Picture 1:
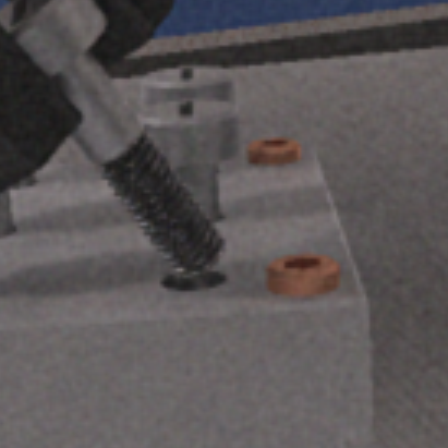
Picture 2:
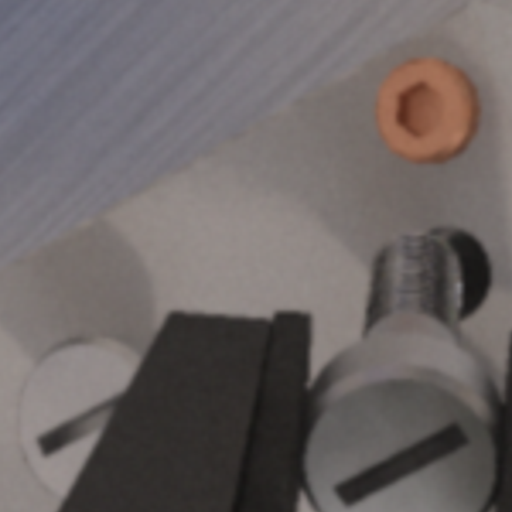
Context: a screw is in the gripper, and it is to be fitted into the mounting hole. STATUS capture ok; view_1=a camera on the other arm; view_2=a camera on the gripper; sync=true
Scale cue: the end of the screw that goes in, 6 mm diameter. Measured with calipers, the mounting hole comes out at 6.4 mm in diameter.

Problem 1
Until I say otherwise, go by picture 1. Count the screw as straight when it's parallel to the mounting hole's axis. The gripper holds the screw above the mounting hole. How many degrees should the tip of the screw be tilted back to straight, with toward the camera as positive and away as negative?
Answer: +10°

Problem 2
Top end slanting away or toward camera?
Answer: toward

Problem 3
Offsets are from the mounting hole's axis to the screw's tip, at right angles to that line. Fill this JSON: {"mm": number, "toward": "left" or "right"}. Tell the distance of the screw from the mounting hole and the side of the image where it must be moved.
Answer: {"mm": 0.9, "toward": "left"}

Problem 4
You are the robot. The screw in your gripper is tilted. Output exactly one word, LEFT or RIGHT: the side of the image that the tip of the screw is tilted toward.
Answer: RIGHT

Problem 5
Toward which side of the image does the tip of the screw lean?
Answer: Right

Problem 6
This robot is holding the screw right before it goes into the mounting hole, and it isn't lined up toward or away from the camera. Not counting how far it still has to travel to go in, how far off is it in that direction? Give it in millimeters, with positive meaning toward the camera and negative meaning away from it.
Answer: -1.3 mm

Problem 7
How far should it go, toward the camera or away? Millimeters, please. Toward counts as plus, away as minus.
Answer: +1.3 mm
